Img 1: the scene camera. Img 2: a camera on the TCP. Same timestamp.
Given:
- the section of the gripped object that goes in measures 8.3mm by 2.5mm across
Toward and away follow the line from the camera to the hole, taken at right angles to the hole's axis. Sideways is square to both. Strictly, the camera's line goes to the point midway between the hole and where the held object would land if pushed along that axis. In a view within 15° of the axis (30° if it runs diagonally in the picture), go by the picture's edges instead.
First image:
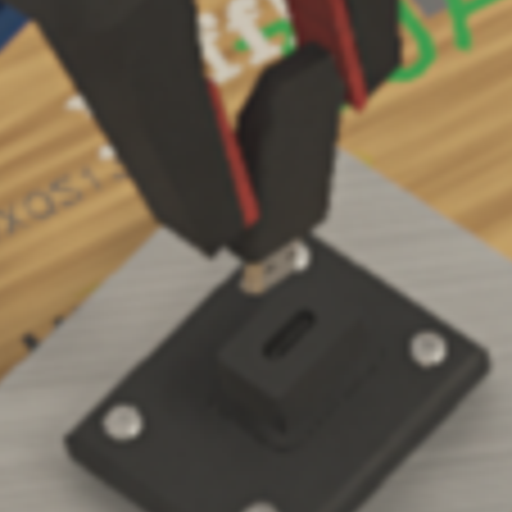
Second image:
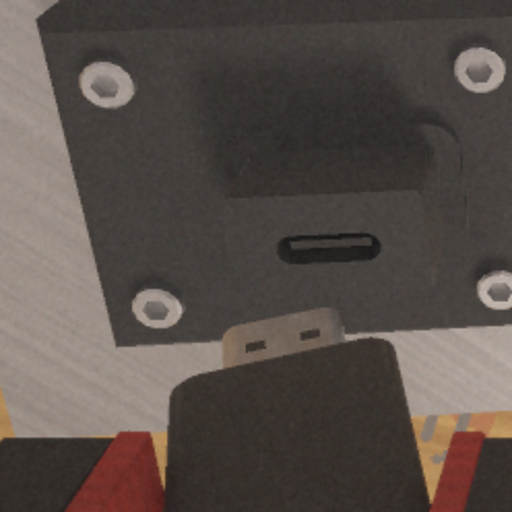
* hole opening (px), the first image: [289, 334]
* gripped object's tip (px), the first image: [270, 276]
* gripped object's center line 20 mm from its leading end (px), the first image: [285, 148]
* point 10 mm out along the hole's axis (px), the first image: [279, 287]
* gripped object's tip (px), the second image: [282, 328]
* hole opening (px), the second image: [328, 248]
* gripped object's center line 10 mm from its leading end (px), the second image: [290, 414]
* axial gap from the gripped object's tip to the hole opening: 12 mm
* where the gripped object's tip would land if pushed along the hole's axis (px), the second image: [321, 239]
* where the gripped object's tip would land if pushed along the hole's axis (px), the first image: [281, 332]

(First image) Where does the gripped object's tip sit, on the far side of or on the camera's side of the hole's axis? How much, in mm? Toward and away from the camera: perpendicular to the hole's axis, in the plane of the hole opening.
0 mm

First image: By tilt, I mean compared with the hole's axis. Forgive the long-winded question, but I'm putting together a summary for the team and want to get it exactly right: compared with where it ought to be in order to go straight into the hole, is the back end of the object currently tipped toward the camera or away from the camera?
Away

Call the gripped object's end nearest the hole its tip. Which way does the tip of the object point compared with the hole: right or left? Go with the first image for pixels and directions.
Left

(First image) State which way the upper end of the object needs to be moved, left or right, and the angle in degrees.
Left, 14 degrees

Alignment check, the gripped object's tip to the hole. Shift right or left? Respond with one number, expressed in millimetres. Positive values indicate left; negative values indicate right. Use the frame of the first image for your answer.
-1

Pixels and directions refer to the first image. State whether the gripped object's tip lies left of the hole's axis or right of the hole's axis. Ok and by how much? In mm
1 mm left

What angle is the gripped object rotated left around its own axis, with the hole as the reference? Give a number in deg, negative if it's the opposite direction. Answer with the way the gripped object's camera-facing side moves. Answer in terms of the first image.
1

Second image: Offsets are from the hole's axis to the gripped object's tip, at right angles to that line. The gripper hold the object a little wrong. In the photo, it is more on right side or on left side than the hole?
Left side

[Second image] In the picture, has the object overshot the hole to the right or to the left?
It has overshot to the left.

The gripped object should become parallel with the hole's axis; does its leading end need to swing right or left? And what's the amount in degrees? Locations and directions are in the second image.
16 deg right

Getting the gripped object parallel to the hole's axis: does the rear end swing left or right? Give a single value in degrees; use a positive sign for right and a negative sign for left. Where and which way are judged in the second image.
-16
